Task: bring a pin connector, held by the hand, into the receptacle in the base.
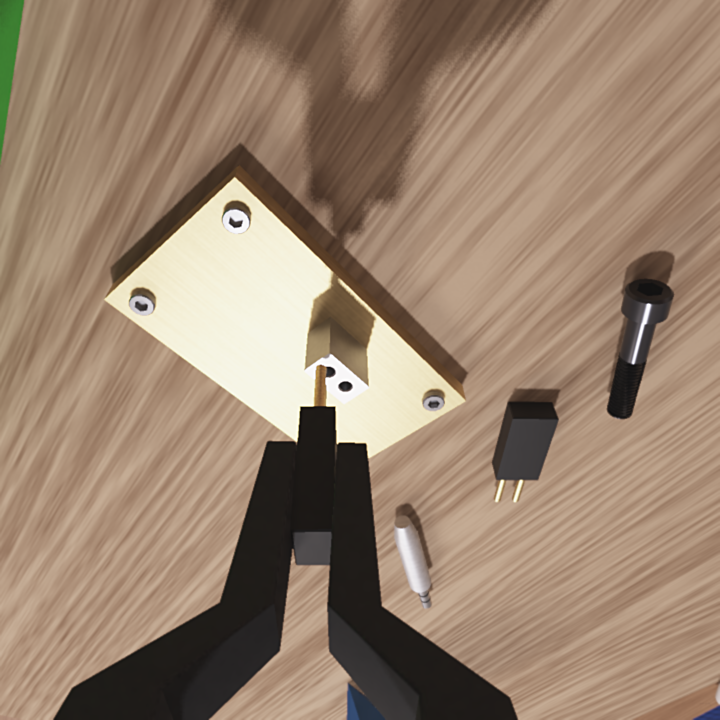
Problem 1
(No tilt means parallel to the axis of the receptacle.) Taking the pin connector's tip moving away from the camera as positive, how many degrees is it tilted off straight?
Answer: -7.5°
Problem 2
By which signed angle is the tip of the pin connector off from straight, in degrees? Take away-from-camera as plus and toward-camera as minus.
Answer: -7.5°
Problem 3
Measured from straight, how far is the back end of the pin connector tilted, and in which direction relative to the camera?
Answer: 7.5°, away from the camera
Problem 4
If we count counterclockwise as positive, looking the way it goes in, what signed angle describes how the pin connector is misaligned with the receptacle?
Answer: -41.2°
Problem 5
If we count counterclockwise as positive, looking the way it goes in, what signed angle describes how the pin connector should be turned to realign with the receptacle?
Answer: 41.2°
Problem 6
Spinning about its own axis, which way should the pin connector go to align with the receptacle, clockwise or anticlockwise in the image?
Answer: It should go anticlockwise.
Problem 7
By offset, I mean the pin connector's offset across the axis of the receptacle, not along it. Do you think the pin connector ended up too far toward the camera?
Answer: Yes
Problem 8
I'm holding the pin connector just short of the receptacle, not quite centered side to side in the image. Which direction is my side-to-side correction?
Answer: Rightward.
